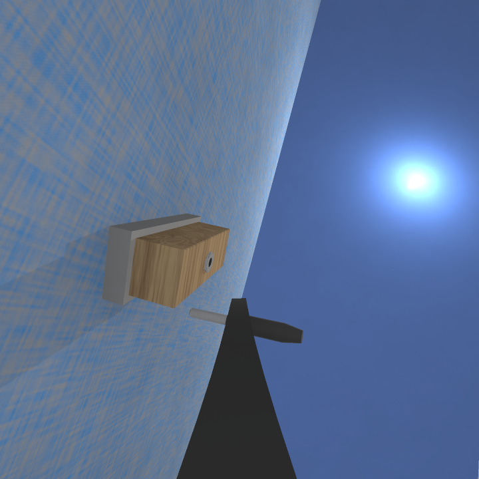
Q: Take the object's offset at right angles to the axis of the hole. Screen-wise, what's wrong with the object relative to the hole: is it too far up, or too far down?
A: It's too far down on the screen.

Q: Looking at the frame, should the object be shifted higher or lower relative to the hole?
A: Higher

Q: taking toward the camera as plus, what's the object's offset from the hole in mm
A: +15 mm

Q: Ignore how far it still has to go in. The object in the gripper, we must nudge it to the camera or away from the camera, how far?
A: Away from the camera, 15 mm.

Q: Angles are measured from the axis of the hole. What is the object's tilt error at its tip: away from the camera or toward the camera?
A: The tip is off by 11° away from the camera.

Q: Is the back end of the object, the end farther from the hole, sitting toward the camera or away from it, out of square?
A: Toward the camera

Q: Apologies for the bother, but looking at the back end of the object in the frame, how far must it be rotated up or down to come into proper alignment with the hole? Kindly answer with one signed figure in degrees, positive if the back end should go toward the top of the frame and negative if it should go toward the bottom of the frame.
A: -4°
